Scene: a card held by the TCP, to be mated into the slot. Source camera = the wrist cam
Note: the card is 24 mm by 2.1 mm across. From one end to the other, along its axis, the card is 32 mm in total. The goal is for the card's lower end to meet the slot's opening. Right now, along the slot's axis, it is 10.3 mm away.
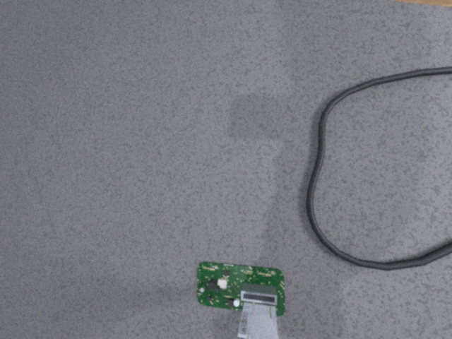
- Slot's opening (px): [258, 297]
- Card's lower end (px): [259, 305]
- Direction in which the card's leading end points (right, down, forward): [0.22, 0.11, 0.97]
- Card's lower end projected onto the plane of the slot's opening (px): [259, 298]
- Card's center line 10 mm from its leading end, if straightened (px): [259, 314]
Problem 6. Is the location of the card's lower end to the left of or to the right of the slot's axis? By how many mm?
Right, 1 mm
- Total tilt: 0°
